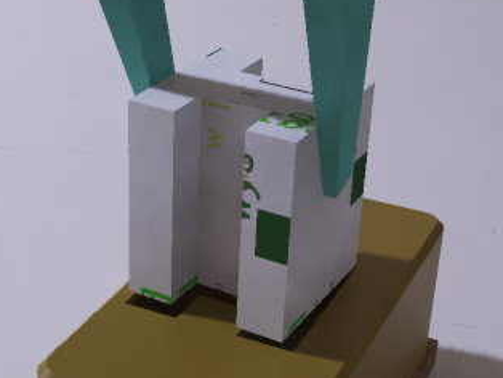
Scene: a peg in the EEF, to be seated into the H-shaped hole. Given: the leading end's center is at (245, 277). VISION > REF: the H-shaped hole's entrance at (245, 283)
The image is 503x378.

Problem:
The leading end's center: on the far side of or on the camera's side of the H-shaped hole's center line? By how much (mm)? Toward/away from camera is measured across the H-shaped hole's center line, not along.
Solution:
camera's side, 0.1 mm
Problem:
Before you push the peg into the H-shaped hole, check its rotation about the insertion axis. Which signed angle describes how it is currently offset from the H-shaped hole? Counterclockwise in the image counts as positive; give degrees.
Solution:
-4°
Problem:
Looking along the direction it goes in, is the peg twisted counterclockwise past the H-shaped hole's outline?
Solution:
No.
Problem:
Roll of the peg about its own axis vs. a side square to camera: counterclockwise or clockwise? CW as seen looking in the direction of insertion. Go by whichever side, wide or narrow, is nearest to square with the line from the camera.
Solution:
clockwise
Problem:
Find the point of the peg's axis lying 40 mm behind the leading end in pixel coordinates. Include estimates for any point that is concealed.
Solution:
(253, 122)
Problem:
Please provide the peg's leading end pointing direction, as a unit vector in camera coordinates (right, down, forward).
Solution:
[-0.03, 0.88, 0.48]
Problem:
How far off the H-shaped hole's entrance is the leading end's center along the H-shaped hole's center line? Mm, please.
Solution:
1.9 mm
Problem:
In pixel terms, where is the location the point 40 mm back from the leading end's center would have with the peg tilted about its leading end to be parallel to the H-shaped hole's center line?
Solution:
(253, 122)
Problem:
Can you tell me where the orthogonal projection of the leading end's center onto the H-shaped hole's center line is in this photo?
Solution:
(245, 277)
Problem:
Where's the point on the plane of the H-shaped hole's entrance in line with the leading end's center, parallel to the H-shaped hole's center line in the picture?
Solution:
(245, 283)
